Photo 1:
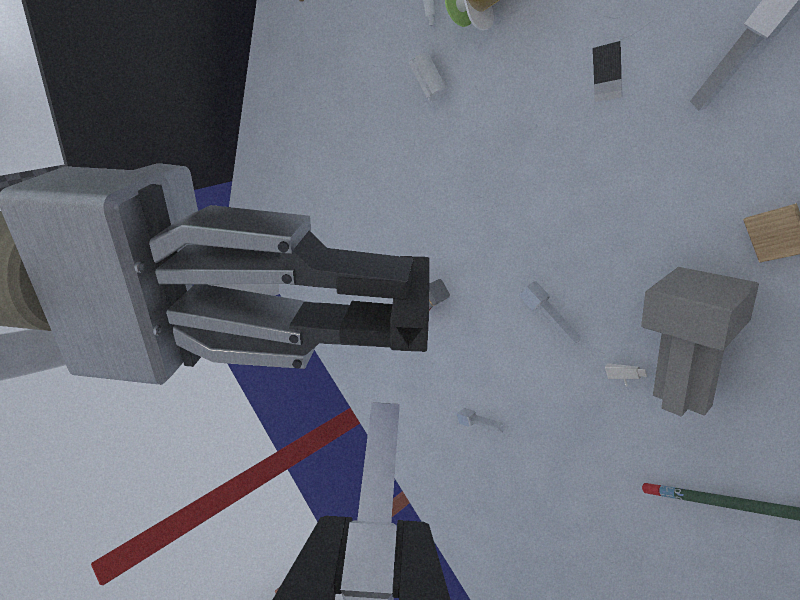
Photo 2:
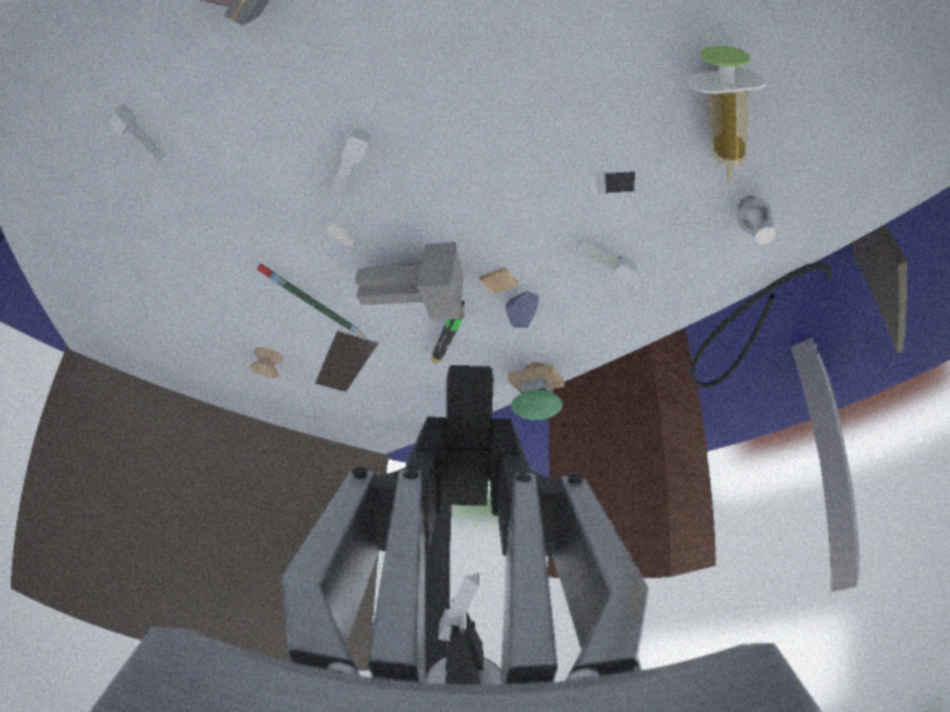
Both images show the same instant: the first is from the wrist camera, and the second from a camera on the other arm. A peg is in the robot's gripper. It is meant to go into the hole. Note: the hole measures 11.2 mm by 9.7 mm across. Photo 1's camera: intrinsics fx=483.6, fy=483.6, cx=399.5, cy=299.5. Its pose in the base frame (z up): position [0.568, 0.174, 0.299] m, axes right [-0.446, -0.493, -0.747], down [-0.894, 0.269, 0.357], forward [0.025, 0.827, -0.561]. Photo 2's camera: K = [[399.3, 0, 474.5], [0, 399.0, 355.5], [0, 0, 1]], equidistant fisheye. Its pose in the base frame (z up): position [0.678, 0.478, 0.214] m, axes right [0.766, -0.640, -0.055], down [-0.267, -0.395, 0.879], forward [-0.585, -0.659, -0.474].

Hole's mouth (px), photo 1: (409, 334)
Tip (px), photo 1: (385, 406)
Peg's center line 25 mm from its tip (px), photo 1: (378, 480)
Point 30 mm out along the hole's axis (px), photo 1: (405, 380)
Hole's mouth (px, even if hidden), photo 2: (467, 495)
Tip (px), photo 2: (474, 577)
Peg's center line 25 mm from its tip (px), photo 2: (462, 604)
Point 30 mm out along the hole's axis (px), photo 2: (465, 543)
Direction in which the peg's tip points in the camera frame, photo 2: [0.27, -0.92, -0.28]
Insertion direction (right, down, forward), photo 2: [0.03, -0.96, -0.29]
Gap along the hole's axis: 49 mm
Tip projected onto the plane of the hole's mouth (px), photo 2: (477, 503)
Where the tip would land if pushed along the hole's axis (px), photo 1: (395, 324)
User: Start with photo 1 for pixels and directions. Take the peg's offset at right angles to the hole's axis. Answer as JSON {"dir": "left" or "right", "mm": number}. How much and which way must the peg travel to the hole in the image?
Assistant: {"dir": "right", "mm": 6}
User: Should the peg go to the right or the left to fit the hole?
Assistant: It should go to the right.
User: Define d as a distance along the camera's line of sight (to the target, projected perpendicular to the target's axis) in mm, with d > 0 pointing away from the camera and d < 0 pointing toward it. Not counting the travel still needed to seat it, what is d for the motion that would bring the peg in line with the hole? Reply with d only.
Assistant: 4
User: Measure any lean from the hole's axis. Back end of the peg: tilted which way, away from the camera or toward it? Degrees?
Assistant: Away from the camera, 14.0°
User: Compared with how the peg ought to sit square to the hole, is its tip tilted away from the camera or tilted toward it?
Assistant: Toward it
